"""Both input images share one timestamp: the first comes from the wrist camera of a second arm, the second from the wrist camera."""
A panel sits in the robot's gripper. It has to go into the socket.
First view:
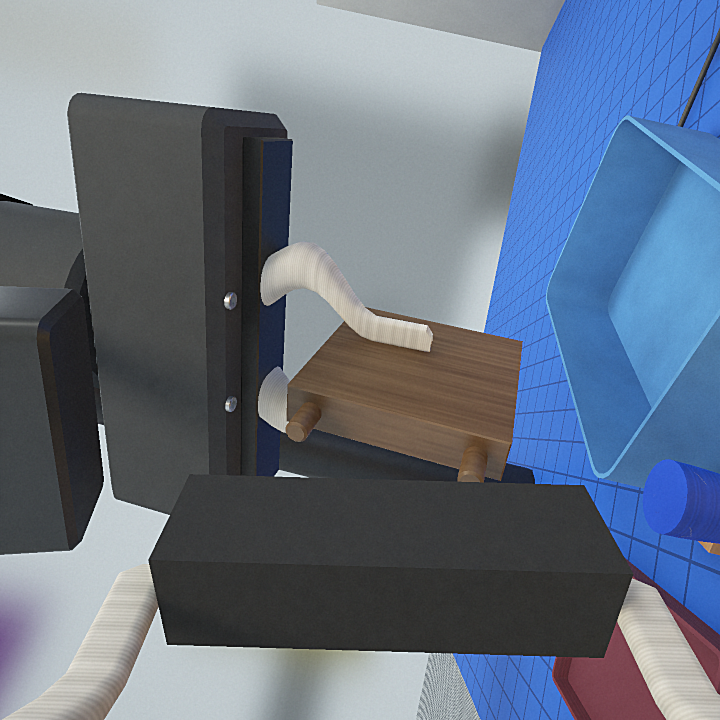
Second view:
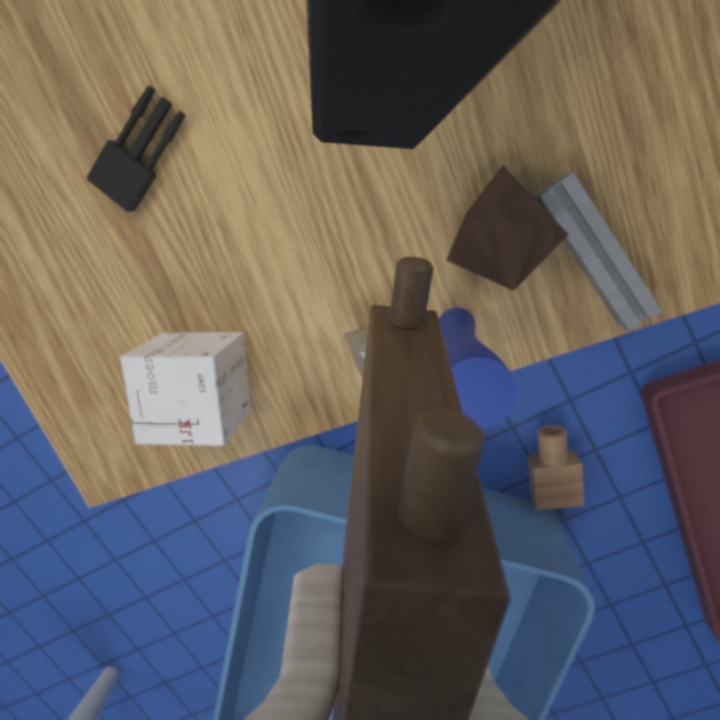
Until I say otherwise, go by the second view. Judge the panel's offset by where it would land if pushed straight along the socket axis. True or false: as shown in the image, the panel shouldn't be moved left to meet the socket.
False
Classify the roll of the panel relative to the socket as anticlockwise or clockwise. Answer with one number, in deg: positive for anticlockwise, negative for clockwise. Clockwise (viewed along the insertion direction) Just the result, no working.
+5
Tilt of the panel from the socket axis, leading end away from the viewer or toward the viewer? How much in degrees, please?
Toward, 16°
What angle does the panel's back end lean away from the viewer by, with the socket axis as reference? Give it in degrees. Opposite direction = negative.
+16
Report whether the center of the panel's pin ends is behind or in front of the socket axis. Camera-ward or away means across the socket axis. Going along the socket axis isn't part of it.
In front
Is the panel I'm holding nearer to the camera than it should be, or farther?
It's nearer than it should be.
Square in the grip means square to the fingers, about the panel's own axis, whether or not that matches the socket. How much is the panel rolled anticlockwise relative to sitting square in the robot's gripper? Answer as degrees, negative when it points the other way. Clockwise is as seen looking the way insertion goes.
+1
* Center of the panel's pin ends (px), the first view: [379, 457]
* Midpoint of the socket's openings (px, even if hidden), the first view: [405, 506]
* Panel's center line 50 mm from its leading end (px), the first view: [422, 363]
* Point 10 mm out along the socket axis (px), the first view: [403, 471]
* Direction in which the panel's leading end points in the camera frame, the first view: [-0.31, 0.43, -0.85]
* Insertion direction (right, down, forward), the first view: [-0.02, 0.45, -0.90]
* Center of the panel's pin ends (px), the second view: [427, 318]
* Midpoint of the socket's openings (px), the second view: [374, 96]
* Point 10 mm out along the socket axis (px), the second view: [368, 188]
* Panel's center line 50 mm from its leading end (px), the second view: [380, 597]
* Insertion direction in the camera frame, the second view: [0.06, -0.98, -0.21]
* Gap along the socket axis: 25 mm
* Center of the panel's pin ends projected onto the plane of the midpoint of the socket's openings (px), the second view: [446, 91]
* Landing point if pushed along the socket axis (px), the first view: [381, 535]
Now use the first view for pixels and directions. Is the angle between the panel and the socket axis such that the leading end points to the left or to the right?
Left
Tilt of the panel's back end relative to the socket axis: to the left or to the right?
Right
